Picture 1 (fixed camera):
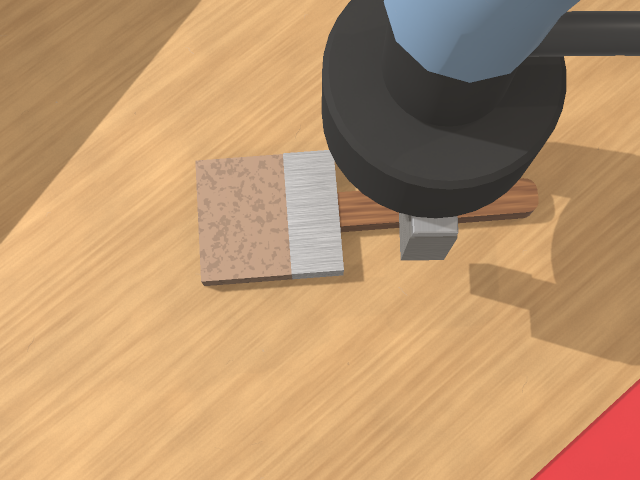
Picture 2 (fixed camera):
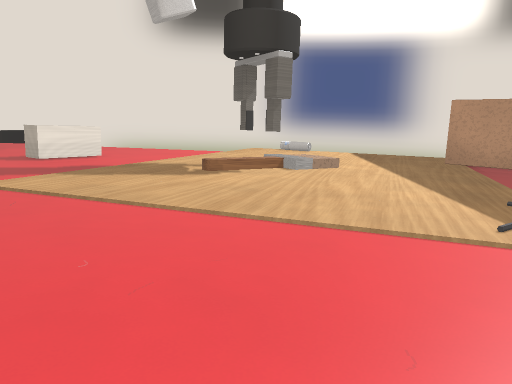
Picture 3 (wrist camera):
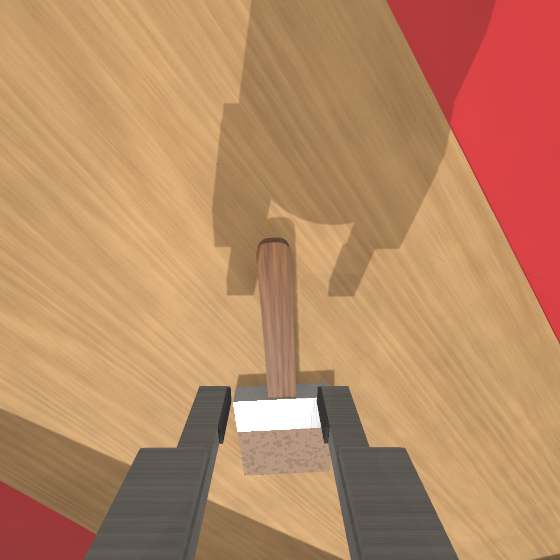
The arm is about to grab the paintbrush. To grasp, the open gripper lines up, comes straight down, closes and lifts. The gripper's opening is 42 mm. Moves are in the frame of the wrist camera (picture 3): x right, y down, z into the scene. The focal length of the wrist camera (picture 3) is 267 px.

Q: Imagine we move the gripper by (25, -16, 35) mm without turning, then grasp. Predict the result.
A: A finger hits the paintbrush on the way in.

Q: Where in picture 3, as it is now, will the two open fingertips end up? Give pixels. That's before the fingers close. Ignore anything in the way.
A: (281, 344) and (348, 344)

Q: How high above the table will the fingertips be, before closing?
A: 5 mm

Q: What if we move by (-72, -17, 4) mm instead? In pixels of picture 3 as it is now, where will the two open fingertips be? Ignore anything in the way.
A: (88, 356) and (172, 356)

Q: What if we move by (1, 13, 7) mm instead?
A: (236, 414) and (317, 414)

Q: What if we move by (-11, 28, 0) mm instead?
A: (208, 450) and (294, 450)

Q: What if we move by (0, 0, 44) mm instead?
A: (243, 364) and (307, 365)
